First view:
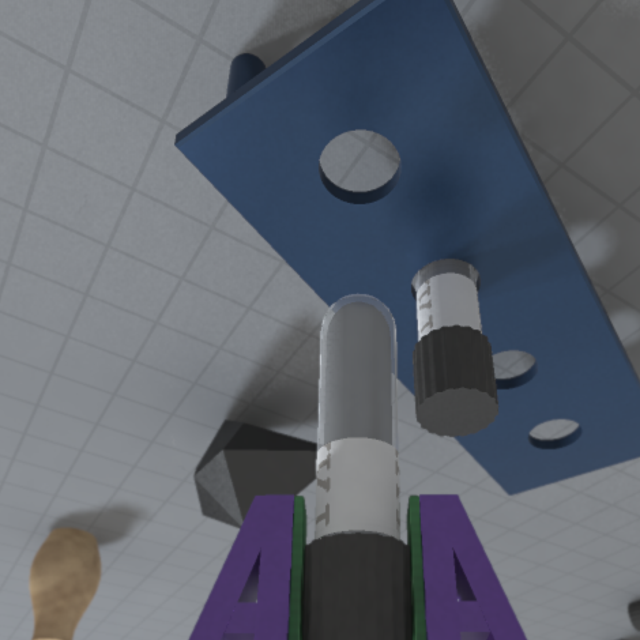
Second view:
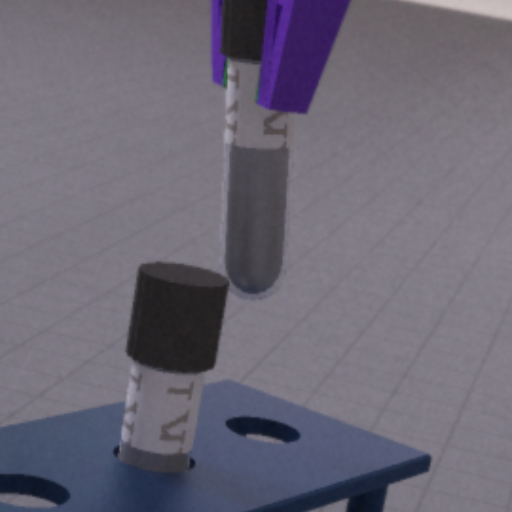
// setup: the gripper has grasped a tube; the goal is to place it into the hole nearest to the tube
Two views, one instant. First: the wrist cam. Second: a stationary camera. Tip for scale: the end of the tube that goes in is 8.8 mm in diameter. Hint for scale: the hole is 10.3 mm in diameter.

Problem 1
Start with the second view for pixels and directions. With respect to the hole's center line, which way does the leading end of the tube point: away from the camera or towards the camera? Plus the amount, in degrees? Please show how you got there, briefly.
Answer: If it were straight, the tube would be seen about 77° from end-on
It's seen about 75° from end-on
Its rear end leans 77 - 75 = 2° towards the camera, so its leading end points away from the camera
Answer: Away, 2 degrees
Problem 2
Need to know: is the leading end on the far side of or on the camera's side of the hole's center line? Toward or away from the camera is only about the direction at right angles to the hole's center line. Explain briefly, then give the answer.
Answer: The second view: leading end at (251, 298), hole at (263, 429)
The first view: leading end at (358, 302), hole at (360, 169)
Let g be the gap along the axis, d the offset away from the second view's camera, and s the offset to the right in the second view
s ≈ -4.6 mm
In the second view it looks 16.5 mm out along the axis: 0.95 g + 0.3 d = 16.5
In the first view it looks -0.3 mm across the axis (right is positive): -0.91 d + 0.41 s = -0.3
Solving: g = 17.9 mm, d = -1.7 mm
Answer: Camera's side
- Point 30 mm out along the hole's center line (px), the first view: (362, 354)
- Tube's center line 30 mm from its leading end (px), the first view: (357, 541)
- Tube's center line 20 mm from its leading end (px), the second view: (259, 144)
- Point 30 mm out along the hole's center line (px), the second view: (303, 210)
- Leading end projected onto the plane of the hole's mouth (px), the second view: (229, 427)
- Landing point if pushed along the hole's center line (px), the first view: (357, 202)
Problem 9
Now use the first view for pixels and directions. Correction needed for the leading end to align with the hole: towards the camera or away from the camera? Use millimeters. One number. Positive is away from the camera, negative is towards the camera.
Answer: -4.8
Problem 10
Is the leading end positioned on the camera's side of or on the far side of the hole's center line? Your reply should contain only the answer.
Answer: Far side
